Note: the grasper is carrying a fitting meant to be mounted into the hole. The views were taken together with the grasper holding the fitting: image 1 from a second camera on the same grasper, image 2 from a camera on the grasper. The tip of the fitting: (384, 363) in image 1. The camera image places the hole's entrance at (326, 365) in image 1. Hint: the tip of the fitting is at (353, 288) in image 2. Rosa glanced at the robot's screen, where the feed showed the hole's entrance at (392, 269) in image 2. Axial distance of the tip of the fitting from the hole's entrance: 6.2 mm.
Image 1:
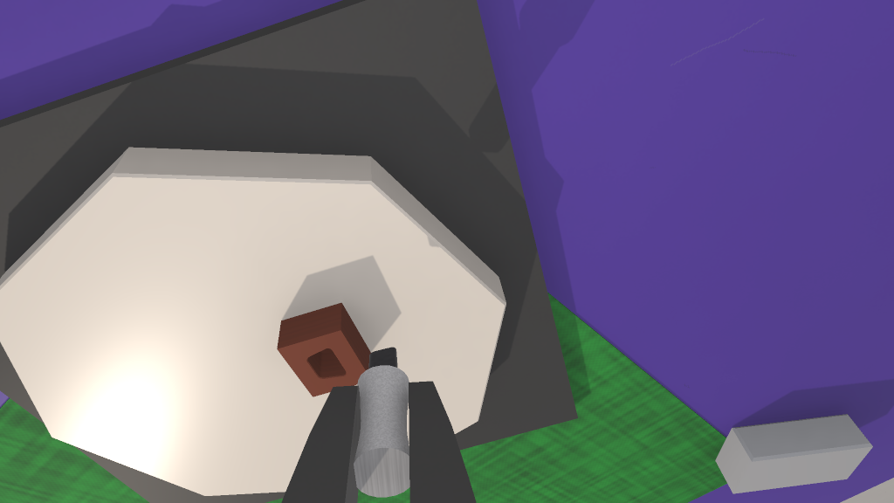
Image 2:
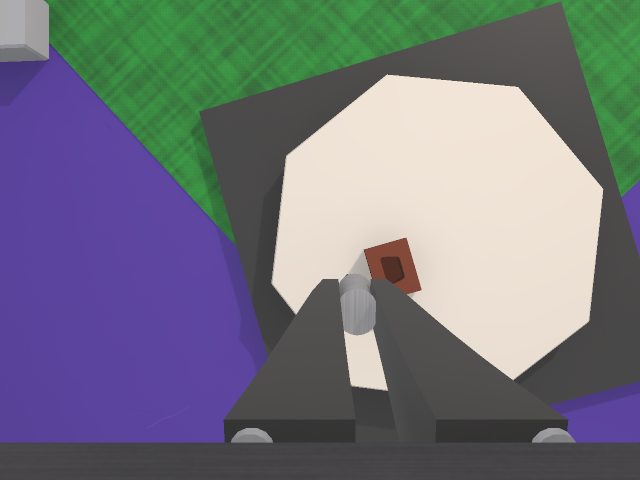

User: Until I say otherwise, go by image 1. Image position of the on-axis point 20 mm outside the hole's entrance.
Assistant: (321, 440)
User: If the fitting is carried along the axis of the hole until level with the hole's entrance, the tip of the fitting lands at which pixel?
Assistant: (383, 343)
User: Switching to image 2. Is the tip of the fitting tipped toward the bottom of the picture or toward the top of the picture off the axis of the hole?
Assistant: up
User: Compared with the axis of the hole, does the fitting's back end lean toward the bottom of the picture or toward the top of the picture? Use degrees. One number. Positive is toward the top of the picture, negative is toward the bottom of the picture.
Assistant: -8.3
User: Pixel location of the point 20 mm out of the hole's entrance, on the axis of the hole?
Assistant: (399, 272)
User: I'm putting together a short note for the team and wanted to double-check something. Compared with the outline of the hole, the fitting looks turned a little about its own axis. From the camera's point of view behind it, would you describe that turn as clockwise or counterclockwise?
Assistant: Clockwise
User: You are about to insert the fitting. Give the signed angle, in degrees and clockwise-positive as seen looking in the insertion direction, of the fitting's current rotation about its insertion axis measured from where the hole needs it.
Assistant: +16.3°
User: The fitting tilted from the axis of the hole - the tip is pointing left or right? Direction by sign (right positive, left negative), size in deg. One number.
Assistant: -1.4
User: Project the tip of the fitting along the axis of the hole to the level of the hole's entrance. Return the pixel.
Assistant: (353, 286)
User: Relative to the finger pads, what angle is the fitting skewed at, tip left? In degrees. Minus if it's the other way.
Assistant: -1.4
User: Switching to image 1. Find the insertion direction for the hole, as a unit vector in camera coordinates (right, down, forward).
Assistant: [-0.12, -0.62, 0.78]
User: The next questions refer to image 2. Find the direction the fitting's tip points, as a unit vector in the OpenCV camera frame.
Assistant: [0.02, -0.13, 0.99]
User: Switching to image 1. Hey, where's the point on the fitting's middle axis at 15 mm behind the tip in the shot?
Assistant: (383, 414)
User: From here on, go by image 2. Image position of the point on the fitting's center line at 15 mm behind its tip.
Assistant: (355, 299)
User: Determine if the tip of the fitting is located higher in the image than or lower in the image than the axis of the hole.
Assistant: lower
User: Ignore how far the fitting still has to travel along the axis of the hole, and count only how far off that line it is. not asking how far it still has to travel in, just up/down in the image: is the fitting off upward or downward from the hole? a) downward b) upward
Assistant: a
